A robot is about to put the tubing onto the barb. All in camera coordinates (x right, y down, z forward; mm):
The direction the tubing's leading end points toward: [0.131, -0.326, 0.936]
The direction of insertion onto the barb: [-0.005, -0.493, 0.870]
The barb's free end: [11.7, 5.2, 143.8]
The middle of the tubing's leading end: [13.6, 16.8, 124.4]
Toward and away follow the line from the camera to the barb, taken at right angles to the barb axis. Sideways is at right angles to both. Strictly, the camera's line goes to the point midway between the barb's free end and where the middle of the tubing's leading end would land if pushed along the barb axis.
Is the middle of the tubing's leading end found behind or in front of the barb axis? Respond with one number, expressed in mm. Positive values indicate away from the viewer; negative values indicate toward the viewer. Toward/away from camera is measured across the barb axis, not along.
+1
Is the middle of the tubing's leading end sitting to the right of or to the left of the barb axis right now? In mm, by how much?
right, 2 mm
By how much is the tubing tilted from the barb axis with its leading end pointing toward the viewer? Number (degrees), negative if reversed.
-11.5
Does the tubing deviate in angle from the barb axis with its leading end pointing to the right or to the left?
right
